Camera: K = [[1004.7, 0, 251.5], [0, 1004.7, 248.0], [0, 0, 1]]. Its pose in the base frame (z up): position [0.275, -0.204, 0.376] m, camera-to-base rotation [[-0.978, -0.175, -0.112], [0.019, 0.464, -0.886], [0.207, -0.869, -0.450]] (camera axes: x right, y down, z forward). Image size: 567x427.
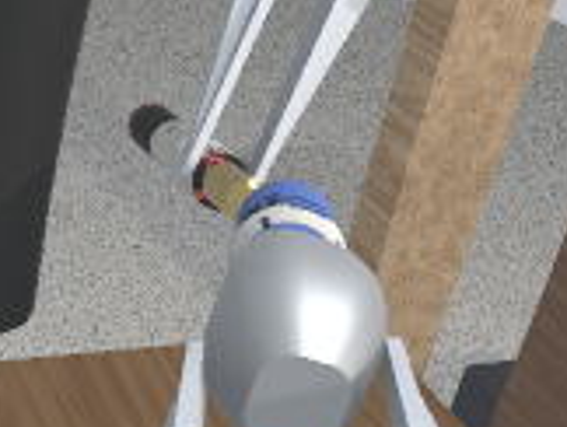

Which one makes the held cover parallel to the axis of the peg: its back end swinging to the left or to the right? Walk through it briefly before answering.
Leading end at (285, 226)
50 mm back along its center line: (293, 337)
If it were straight, that would be at (377, 297)
The difference has a component of 78.7 px to the left
At about 5.43 px/mm, that's 78.7 / 5.43 = 14.5 mm
Its back end leans asin(14.5 / 50) = 17° that way, so its leading end points to the right
=> right
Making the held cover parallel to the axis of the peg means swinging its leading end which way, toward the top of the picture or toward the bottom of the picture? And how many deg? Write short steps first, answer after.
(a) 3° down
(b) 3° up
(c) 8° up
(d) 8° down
Leading end at (285, 226)
50 mm back along its center line: (293, 337)
If it were straight, that would be at (377, 297)
The difference has a component of 36.1 px toward the bottom of the picture
At about 5.44 px/mm, that's 36.1 / 5.44 = 6.6 mm
Its back end leans asin(6.6 / 50) = 8° that way, so its leading end points toward the top of the picture
=> d
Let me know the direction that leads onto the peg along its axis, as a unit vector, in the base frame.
[0.23, -0.94, -0.24]
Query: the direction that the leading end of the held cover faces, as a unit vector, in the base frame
[-0.04, -1.00, -0.06]
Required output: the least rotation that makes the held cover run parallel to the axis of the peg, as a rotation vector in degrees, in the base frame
[11, -1, 15]
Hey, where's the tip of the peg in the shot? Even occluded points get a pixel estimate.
(250, 204)
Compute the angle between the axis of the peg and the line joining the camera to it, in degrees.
21°
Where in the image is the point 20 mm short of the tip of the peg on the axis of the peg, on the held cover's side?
(276, 225)
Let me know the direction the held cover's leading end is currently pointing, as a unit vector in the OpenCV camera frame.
[0.00, -0.40, 0.91]
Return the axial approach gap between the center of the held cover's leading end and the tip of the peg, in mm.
21.1 mm
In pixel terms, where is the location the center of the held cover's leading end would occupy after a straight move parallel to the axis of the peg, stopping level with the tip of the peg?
(257, 204)
